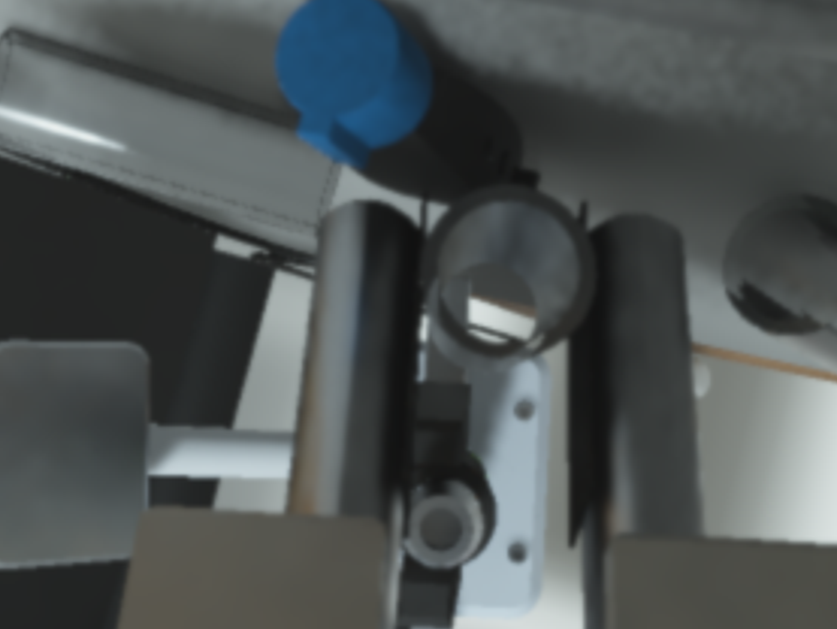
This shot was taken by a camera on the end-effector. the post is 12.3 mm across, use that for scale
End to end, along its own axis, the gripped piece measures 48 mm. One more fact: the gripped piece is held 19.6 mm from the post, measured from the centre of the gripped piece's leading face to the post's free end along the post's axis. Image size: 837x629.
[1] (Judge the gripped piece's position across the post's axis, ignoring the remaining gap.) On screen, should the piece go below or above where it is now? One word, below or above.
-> below
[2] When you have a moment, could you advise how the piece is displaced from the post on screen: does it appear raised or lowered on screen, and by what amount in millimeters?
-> Raised, 29.7 mm
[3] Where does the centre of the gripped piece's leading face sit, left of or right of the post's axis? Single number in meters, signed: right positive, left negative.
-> 0.0063
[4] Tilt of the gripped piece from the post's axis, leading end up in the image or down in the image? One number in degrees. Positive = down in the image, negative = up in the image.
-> 0
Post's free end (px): x=440, y=529
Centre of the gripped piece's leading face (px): x=487, y=311
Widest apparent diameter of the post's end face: 68 px
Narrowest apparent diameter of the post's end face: 66 px
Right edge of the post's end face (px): x=474, y=529
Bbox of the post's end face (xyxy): [407, 495, 474, 563]
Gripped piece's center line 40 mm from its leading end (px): x=503, y=280
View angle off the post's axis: 6 deg
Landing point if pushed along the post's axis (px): x=484, y=321
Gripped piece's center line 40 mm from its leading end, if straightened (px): x=497, y=279
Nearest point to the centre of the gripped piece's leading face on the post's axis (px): x=438, y=545
